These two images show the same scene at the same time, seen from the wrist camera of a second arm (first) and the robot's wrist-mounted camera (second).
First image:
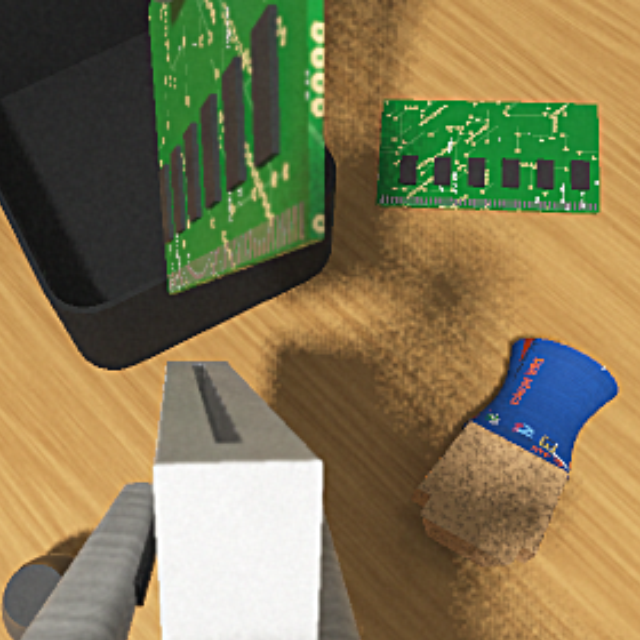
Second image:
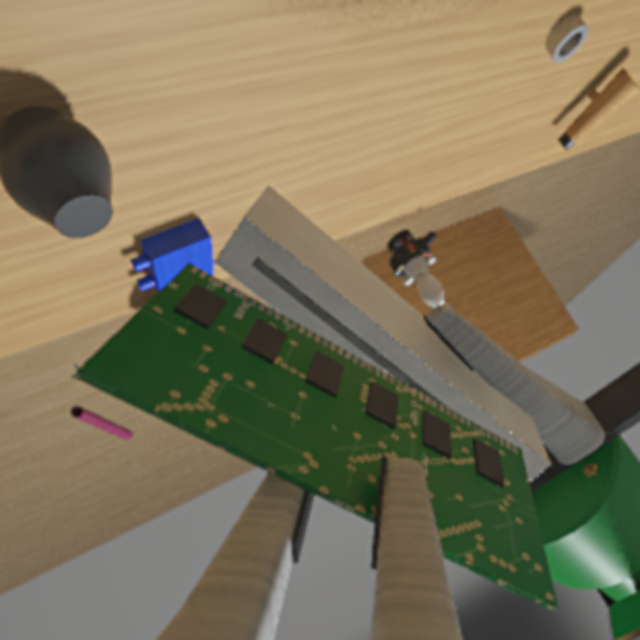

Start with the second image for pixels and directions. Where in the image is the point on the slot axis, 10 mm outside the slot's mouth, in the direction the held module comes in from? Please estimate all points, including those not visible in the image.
(397, 390)

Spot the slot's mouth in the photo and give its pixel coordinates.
(397, 372)

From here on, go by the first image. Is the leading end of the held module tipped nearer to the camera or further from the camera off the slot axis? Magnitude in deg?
2.1° nearer

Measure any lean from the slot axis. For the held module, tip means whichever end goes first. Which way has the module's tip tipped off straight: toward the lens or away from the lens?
Toward the lens, by 2.1°.

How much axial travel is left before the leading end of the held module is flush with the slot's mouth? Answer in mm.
17 mm

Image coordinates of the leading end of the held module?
(217, 277)

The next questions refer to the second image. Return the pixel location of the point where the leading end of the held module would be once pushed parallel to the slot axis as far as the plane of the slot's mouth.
(368, 337)

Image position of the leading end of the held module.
(366, 365)

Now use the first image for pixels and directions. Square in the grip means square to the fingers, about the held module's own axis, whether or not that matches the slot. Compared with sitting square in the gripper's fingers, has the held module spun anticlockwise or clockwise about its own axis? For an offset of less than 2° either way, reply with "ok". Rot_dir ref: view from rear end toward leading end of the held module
clockwise

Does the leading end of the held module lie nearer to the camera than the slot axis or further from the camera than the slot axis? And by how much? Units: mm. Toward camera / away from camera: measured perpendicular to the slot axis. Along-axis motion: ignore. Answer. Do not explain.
12 mm further

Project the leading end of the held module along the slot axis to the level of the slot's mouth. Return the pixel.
(219, 379)

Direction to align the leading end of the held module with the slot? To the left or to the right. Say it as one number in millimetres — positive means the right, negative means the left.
-2

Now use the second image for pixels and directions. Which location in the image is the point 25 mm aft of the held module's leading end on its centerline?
(357, 417)

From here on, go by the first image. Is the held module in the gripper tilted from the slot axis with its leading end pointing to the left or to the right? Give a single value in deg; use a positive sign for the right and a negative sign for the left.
2.0

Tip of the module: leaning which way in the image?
Right

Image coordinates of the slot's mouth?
(207, 387)

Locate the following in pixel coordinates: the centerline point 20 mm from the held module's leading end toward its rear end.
(210, 140)

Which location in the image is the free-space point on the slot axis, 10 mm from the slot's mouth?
(205, 320)

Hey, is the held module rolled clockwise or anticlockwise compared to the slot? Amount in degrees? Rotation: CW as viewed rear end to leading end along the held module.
9.8° anticlockwise
